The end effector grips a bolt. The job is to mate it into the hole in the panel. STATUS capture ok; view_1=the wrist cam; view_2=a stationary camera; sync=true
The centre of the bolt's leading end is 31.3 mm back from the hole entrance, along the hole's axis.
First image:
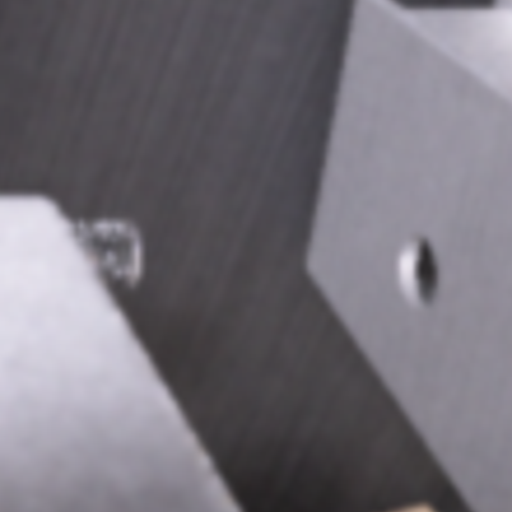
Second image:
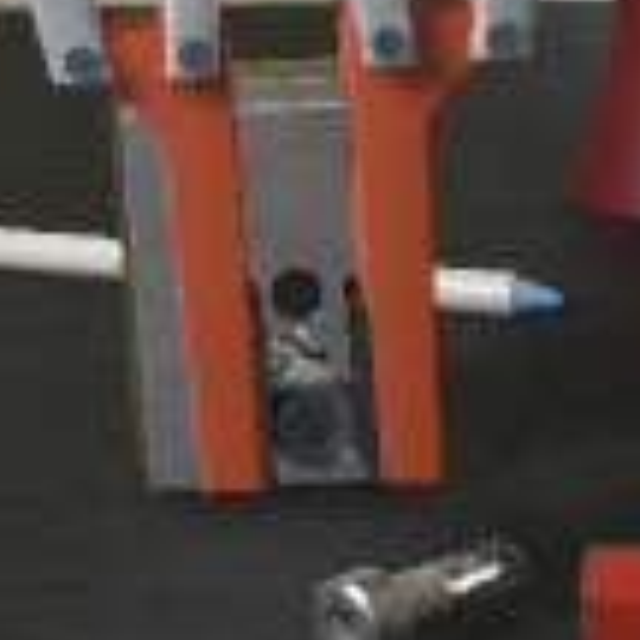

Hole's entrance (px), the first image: (418, 273)
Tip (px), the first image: (131, 254)
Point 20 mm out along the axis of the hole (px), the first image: (233, 270)
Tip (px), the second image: (297, 357)
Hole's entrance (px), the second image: (297, 295)
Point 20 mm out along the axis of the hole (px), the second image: (305, 333)
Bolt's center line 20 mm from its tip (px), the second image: (309, 398)
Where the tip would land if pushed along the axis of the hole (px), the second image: (285, 296)
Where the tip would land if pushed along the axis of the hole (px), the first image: (421, 259)
